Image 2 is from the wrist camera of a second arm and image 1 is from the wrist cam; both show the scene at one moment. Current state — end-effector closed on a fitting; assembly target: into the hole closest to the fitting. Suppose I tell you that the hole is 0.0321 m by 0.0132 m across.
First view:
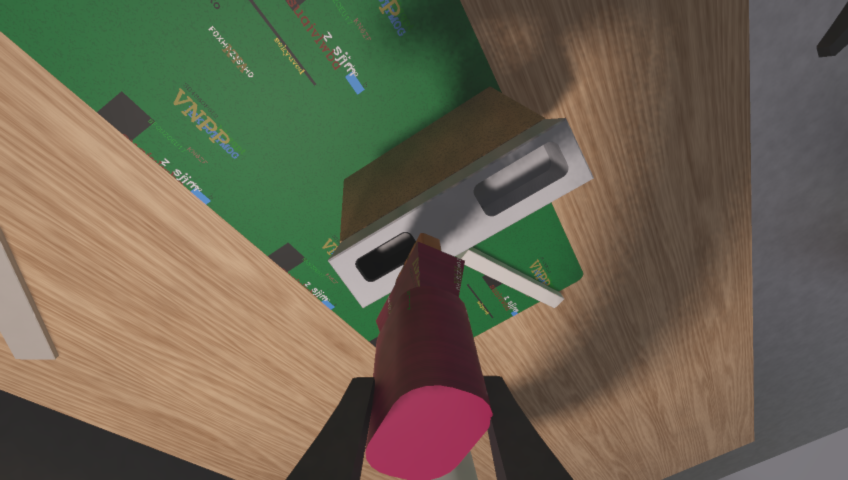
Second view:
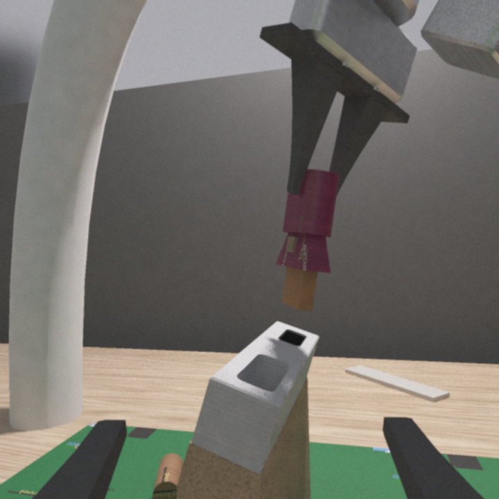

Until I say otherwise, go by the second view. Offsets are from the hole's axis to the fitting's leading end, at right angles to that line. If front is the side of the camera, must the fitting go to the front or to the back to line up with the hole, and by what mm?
To the back, 16.8 mm.

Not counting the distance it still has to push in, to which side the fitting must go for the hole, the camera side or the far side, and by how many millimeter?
To the far side, 16.8 mm.

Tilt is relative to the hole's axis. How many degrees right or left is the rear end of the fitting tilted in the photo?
9.2° left.

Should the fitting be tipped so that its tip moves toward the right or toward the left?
Its tip should move toward the left.

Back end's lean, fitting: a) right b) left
b

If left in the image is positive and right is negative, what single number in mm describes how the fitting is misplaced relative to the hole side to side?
+3.6 mm

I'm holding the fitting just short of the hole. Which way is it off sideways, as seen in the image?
Left.

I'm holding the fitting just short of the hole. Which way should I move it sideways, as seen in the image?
Right.

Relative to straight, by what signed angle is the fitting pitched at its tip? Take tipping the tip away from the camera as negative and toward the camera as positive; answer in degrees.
+3.6°

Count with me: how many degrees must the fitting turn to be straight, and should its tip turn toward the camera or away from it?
3.6 degrees, away from the camera.

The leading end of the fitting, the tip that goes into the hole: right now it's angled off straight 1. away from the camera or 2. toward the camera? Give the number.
2
